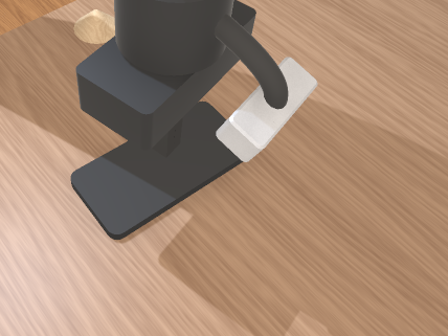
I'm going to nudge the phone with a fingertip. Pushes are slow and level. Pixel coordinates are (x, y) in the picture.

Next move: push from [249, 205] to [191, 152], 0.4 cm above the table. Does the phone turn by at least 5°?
Yes
